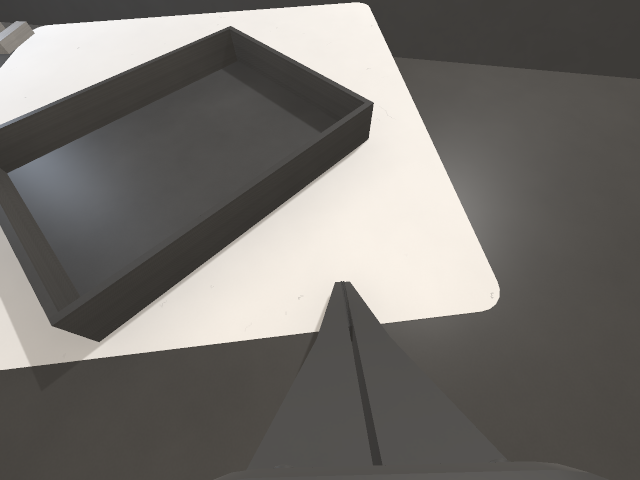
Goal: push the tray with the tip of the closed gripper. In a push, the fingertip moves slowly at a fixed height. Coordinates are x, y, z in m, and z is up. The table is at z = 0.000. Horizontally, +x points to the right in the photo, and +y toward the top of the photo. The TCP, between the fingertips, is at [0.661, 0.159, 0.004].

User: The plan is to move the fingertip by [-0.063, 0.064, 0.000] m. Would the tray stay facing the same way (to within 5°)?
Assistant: Yes.

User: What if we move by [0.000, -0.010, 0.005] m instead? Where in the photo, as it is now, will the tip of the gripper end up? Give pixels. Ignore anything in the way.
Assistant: [343, 303]

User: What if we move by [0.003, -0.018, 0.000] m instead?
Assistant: [349, 321]
